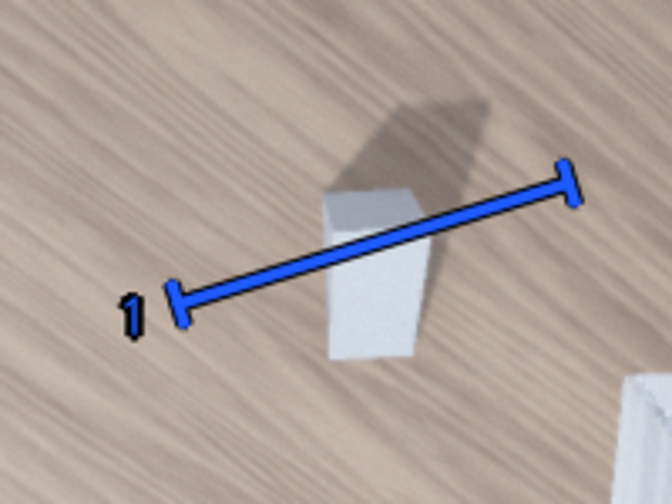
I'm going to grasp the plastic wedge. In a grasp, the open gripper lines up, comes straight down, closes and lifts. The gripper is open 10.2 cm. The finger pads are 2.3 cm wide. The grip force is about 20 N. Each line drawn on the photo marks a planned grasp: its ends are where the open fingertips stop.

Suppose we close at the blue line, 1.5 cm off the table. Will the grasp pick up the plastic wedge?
Yes.
